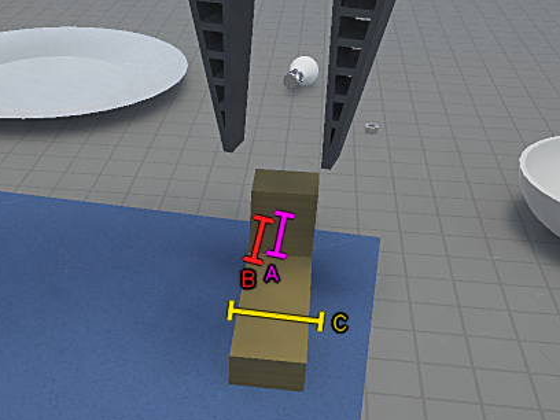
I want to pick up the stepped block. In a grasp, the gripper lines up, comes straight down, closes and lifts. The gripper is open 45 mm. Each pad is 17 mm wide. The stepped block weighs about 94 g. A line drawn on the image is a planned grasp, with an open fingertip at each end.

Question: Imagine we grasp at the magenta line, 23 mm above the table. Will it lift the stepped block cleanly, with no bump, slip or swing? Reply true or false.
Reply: true
